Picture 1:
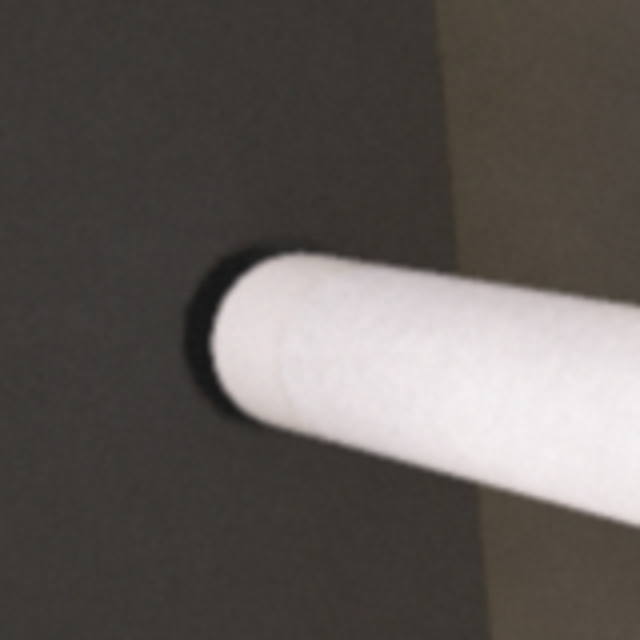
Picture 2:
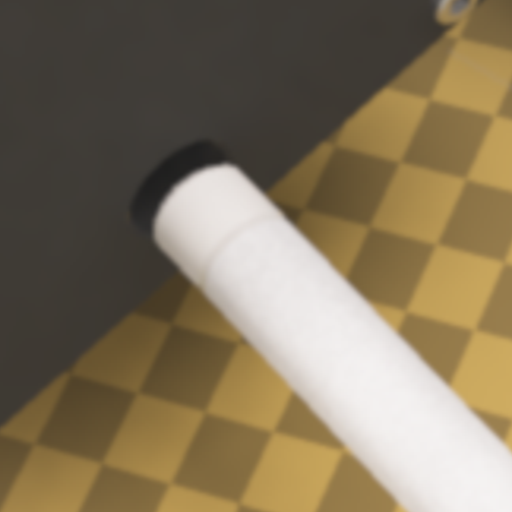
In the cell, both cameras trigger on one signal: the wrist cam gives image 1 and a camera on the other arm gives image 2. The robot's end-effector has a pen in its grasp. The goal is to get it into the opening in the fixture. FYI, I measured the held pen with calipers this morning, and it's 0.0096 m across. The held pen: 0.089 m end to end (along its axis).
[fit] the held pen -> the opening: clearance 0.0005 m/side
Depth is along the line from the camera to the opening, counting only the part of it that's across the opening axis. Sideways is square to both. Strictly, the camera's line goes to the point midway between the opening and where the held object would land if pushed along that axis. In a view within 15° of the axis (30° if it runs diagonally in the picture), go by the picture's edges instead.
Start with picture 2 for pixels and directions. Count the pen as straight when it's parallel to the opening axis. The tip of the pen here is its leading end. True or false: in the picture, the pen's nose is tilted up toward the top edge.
True
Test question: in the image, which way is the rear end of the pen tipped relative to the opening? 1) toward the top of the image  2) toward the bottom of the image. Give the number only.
2
